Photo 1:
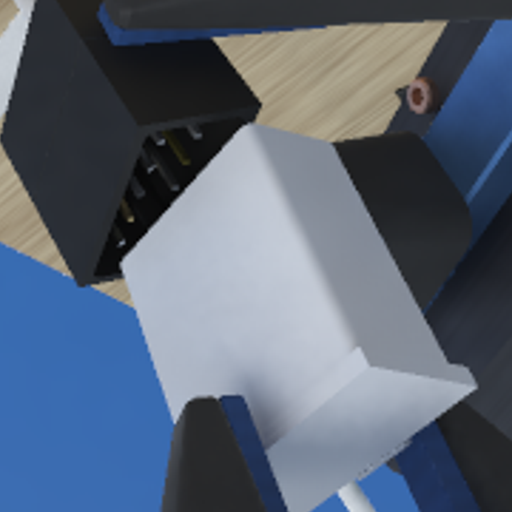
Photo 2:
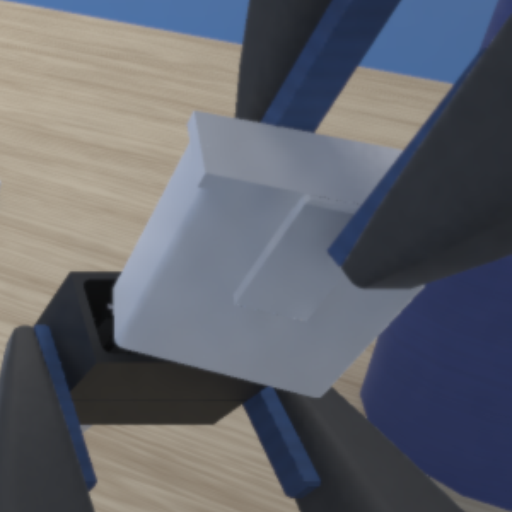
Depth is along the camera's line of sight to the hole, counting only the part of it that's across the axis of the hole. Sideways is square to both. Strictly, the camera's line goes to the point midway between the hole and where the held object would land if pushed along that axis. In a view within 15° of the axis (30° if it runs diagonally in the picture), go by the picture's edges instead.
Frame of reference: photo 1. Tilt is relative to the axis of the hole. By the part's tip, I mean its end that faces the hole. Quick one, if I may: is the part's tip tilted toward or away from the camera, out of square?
Away

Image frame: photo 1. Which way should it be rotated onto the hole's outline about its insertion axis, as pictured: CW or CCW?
CCW

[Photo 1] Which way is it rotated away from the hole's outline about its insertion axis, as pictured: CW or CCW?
CW

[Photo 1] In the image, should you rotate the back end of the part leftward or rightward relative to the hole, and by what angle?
Rightward, 8.6°

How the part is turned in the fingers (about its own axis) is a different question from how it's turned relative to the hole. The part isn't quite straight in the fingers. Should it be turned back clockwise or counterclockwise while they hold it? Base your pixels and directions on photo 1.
It should be turned back counterclockwise, 18.6 degrees.

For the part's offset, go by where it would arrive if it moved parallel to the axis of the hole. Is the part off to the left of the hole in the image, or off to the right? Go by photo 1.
It's off to the right.
